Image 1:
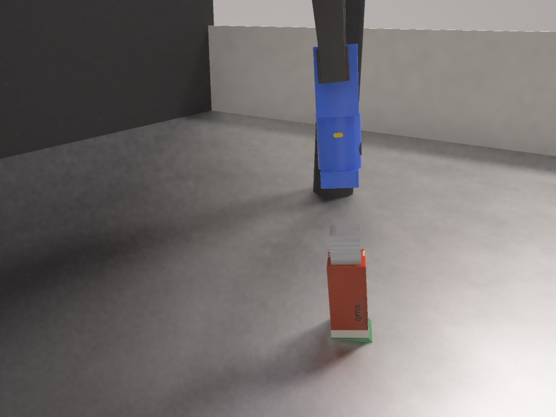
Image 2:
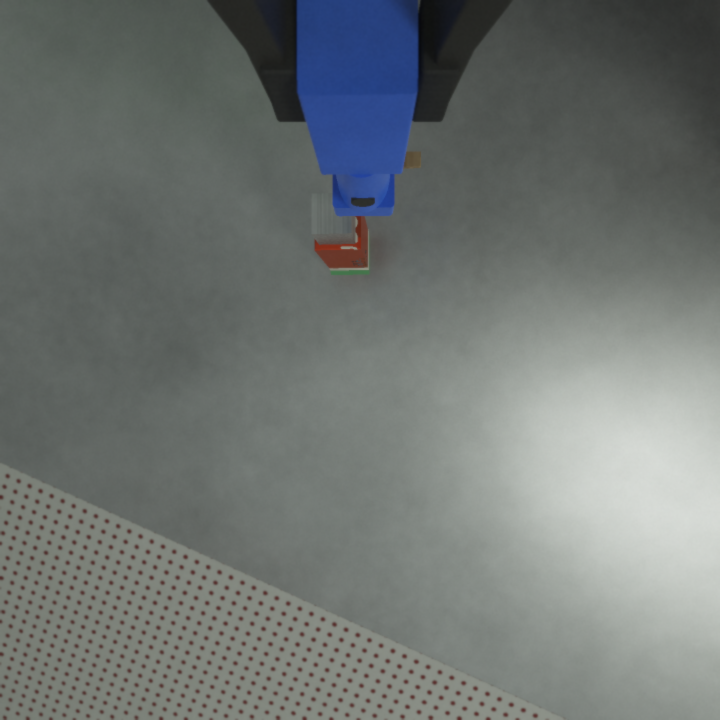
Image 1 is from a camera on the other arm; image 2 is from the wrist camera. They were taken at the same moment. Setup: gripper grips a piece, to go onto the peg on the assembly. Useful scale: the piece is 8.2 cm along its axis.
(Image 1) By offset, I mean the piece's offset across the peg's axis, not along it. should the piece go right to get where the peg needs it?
yes
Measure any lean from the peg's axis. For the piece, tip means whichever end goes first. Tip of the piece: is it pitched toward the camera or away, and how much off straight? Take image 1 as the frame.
Toward, 4°
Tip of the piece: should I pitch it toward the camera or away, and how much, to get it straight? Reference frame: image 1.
Away, 4°
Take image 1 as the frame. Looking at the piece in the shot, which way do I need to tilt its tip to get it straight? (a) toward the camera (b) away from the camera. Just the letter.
b
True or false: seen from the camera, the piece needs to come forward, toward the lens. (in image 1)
True
